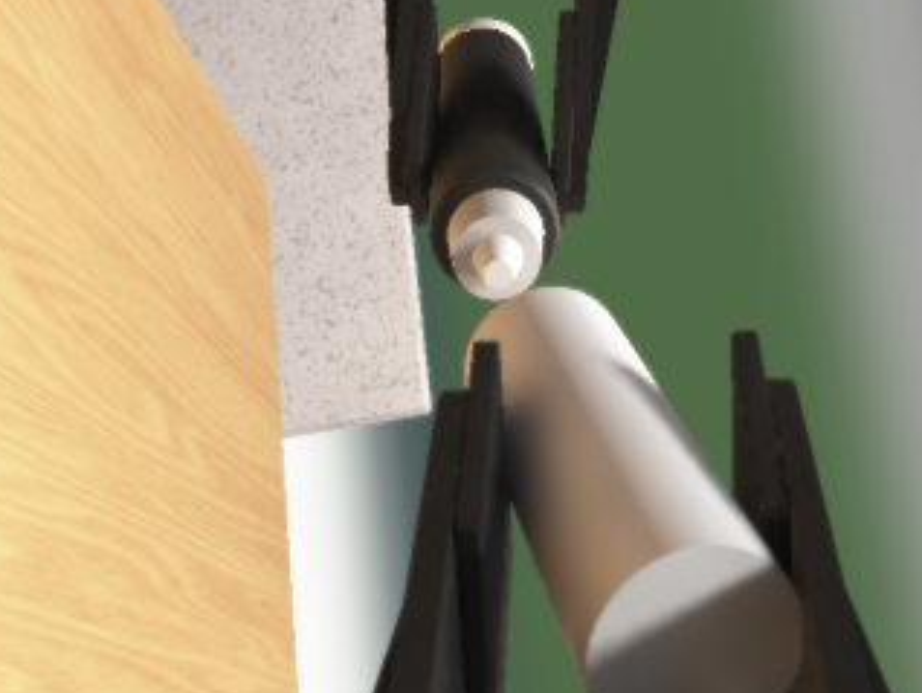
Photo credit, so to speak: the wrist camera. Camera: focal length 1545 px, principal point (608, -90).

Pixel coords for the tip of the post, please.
(498, 274)
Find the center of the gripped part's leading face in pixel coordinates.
(543, 362)
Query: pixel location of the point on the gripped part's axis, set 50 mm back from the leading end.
(694, 649)
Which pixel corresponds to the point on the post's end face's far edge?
(500, 289)
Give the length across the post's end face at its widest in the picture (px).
31 px
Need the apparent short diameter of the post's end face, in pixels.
28 px
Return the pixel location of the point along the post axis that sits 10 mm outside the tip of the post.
(501, 310)
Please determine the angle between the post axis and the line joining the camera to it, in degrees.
23 deg
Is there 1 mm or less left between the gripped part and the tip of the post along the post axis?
no
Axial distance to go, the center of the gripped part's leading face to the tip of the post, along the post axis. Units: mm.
25 mm
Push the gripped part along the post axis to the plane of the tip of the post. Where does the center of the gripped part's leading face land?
(531, 266)
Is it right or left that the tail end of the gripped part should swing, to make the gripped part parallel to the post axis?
left
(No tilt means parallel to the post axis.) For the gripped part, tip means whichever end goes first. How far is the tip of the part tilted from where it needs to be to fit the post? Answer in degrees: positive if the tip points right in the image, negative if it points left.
-9°
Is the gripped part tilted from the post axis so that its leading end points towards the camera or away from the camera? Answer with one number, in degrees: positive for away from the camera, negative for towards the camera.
1
